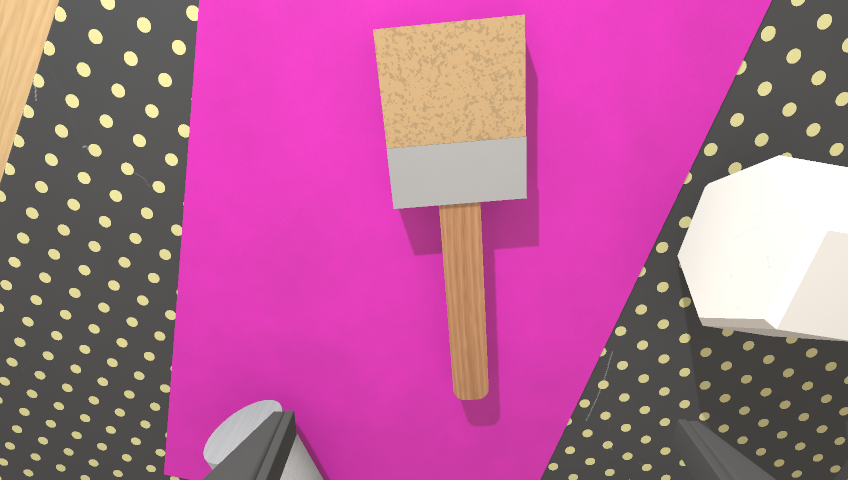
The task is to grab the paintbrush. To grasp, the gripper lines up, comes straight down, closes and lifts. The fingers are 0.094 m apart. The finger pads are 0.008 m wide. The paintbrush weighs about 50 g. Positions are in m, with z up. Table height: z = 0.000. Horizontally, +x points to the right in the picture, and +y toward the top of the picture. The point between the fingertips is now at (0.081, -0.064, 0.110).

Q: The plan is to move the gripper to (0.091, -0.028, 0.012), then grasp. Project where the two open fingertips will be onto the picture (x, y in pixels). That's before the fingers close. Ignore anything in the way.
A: (373, 187) and (593, 191)

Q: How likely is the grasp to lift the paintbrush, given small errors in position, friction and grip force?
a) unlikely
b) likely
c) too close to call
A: c
